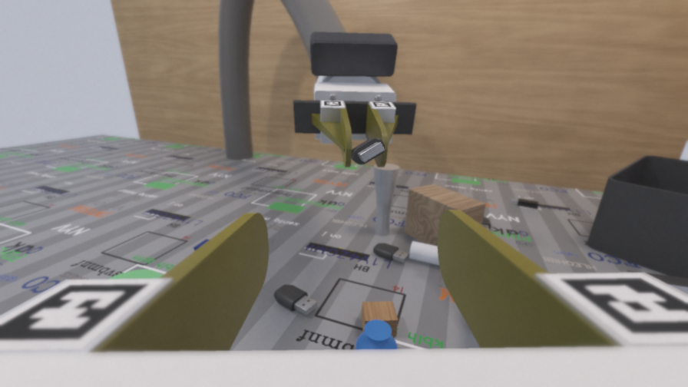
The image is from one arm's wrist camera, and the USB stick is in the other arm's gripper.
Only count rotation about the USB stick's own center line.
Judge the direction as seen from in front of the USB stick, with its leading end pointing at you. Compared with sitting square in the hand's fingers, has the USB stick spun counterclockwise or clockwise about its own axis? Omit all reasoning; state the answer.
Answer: Counterclockwise

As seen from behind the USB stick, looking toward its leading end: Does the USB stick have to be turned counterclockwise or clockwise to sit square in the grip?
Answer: Counterclockwise

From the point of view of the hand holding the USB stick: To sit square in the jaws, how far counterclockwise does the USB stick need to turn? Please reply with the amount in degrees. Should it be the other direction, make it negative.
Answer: 31

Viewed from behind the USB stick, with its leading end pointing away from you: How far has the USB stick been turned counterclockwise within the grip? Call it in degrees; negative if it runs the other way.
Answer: -31
